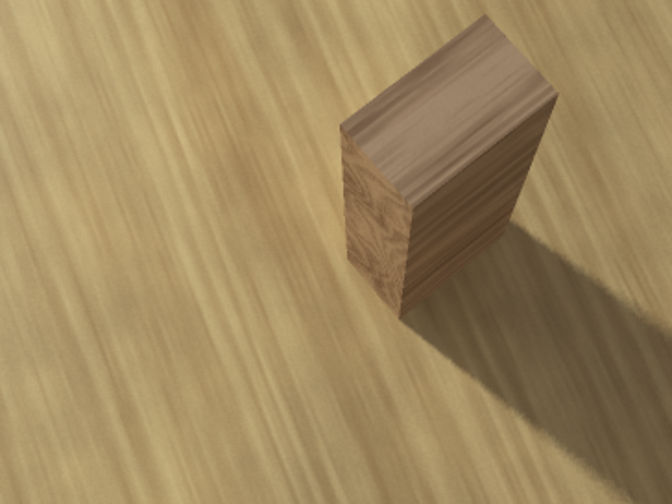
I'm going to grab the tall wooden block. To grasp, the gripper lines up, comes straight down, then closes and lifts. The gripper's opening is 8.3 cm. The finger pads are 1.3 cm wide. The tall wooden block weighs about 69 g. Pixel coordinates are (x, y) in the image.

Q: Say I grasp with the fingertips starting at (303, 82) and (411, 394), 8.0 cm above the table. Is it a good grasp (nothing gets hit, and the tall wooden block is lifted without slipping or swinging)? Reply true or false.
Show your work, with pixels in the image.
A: Way in: clear.
The fingers overlap it by 2.5 cm from their tips.
They only catch its edge, so the first finger pushes it aside.
Answer: false
